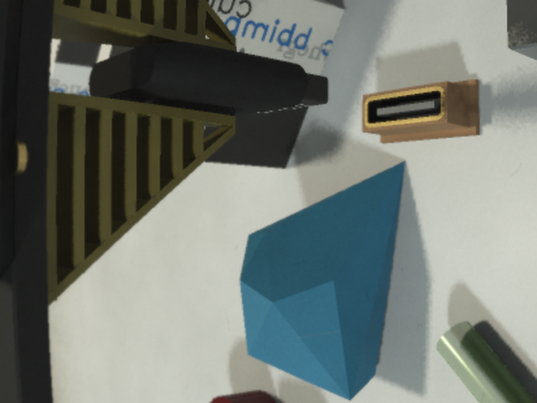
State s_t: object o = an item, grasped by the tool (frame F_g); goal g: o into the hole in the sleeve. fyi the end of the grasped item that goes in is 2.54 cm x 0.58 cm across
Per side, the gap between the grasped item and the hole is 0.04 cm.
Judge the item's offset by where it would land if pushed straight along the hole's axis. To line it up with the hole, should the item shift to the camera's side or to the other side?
the other side
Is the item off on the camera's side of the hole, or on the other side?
the camera's side
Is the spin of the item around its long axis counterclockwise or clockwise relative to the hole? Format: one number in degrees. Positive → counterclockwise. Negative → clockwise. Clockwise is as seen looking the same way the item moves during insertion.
0
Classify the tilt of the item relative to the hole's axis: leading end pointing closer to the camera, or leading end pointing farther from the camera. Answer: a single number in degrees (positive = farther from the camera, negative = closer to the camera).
6
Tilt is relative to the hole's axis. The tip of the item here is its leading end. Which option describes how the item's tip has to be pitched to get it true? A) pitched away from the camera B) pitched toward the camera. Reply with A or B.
B
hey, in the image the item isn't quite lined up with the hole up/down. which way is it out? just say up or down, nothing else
down
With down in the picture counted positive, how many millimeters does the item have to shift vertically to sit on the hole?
-2.7 mm
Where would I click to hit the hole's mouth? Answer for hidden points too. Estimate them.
(402, 107)
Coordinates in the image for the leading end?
(286, 97)
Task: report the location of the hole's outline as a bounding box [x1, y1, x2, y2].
[367, 89, 441, 124]
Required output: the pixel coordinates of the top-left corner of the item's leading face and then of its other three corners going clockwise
(249, 91), (328, 76), (328, 103), (249, 115)
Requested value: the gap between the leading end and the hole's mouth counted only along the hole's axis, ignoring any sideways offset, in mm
40.7
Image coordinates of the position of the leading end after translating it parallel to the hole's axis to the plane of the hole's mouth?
(408, 119)
